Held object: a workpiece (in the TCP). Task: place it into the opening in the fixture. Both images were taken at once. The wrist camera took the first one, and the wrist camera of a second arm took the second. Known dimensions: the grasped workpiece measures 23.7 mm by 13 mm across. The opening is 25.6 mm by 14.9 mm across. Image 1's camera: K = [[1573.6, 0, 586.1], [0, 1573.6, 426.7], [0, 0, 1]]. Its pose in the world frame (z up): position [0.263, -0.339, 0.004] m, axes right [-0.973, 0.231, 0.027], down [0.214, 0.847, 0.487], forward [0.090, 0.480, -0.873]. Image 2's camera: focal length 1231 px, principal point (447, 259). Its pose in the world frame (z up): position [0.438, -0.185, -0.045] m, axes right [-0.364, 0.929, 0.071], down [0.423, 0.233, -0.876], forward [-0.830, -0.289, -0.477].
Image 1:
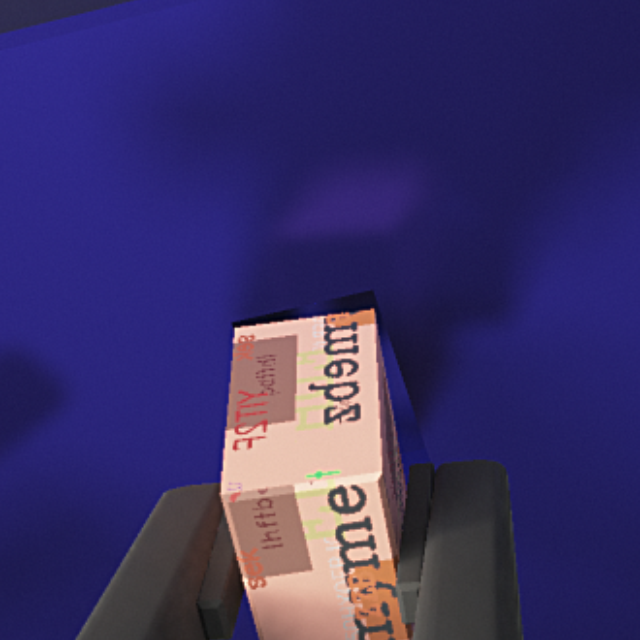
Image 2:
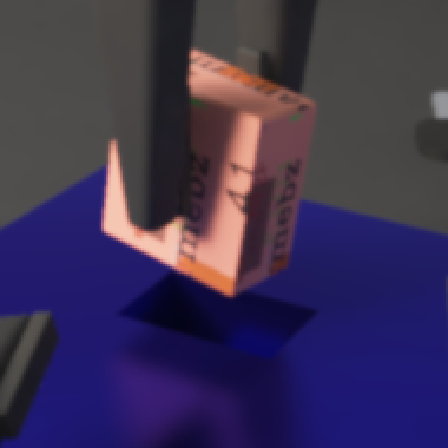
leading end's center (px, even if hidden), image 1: (326, 418)
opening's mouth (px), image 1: (340, 414)
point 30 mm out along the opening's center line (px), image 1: (303, 579)
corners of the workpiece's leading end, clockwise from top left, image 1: (241, 329), (369, 311), (403, 500), (286, 517)
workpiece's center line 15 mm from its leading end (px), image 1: (326, 512)
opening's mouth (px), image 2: (218, 312)
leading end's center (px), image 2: (195, 251)
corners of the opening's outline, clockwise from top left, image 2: (115, 314), (171, 270), (319, 310), (271, 359)
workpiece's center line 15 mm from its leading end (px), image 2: (208, 158)
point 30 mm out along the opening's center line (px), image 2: (214, 124)
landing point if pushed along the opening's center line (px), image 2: (197, 302)
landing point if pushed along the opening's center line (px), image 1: (336, 377)
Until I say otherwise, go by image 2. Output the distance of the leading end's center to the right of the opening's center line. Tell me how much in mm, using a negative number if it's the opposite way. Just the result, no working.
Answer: -3
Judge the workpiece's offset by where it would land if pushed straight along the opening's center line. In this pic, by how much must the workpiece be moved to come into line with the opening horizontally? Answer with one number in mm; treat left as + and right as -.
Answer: -3 mm
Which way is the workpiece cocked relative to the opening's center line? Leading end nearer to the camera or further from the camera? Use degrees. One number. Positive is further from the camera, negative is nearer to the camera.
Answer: 0
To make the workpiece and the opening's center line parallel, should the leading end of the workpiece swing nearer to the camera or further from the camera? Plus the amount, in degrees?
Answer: 0°
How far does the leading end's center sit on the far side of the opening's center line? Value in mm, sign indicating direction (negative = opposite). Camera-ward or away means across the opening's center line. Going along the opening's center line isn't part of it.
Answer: 3
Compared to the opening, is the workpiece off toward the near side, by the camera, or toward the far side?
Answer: Toward the far side, 3 mm.
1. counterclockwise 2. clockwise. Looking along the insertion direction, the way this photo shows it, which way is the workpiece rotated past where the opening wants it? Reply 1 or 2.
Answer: 2
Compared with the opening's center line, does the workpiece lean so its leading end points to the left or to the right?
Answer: left
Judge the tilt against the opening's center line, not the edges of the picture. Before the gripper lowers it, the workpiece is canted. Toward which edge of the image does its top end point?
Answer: Right
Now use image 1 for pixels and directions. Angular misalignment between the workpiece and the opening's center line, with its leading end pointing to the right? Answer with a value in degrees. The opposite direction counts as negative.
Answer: -8
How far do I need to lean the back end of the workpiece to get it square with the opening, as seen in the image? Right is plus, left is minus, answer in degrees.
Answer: -8°
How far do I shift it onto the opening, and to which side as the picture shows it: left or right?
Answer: 1 mm to the right
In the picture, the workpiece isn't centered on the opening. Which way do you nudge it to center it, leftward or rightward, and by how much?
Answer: Rightward, 1 mm
